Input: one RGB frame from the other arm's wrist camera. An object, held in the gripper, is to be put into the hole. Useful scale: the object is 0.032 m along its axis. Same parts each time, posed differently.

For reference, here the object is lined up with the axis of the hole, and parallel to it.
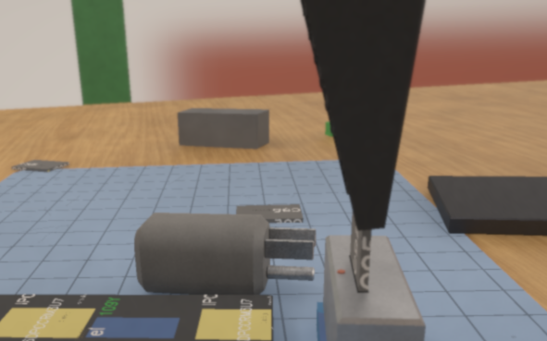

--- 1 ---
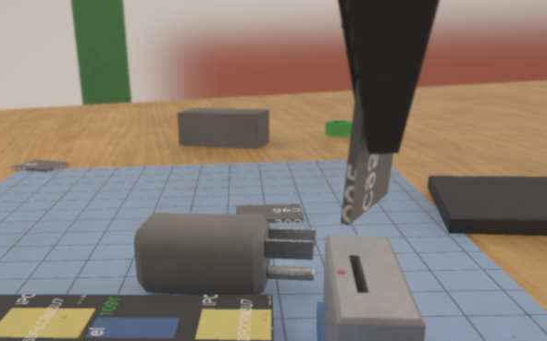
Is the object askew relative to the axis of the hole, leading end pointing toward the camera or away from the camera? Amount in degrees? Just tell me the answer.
Away, 4°
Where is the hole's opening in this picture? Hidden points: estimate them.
[358, 272]
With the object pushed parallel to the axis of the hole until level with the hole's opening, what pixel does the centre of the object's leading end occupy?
[360, 280]
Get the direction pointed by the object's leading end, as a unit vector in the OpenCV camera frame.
[-0.01, 0.89, 0.46]

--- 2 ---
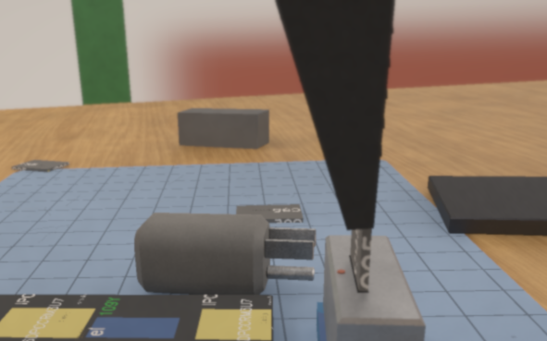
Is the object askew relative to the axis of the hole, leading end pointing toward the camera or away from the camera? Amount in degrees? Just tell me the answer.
0°
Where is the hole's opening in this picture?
[358, 272]
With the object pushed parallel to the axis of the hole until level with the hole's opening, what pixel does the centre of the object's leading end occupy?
[358, 272]
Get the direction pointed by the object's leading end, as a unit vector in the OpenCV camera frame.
[0.04, 0.92, 0.38]
